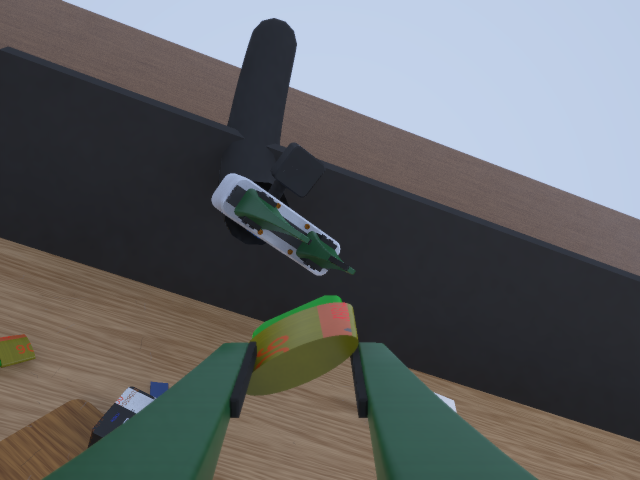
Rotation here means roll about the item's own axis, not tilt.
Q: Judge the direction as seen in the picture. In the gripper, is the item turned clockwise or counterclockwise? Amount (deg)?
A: 24 deg counterclockwise
